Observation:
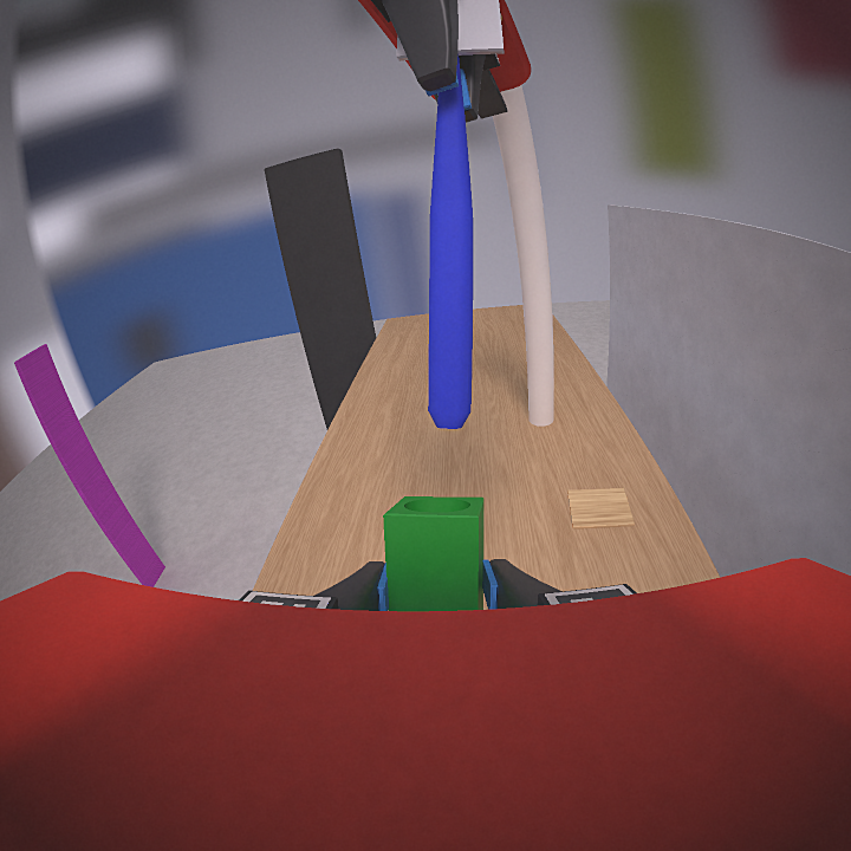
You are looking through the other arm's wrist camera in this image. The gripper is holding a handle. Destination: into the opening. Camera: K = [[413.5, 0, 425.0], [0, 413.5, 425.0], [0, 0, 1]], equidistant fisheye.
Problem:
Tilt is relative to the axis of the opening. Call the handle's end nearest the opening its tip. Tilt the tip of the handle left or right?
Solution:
Right
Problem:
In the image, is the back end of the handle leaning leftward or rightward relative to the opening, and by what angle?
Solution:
Rightward, 2°
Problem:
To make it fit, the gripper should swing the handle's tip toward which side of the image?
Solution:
Right
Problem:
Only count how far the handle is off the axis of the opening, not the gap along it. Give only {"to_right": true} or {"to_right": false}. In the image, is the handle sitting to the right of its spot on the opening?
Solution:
{"to_right": true}
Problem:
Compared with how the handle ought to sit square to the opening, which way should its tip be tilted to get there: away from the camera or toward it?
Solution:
Toward it
